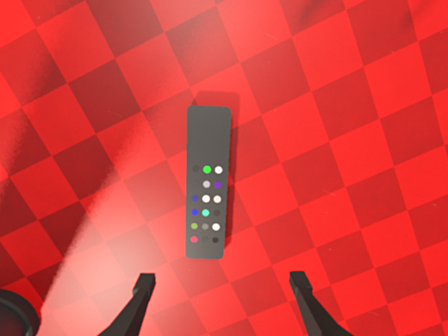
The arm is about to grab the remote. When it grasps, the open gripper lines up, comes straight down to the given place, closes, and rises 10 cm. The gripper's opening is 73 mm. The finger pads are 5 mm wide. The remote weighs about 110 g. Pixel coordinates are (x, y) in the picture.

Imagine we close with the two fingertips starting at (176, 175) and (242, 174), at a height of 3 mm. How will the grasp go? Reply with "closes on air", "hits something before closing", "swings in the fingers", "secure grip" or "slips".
secure grip
